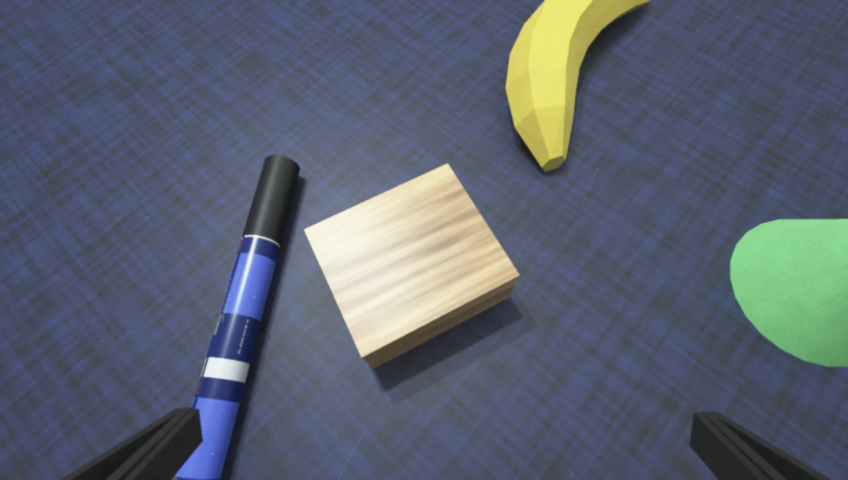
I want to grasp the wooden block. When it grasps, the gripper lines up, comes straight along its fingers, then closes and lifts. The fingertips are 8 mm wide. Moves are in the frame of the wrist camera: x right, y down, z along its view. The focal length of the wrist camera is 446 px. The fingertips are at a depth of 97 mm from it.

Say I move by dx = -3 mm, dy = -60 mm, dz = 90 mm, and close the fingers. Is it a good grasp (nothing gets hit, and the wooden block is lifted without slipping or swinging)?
No
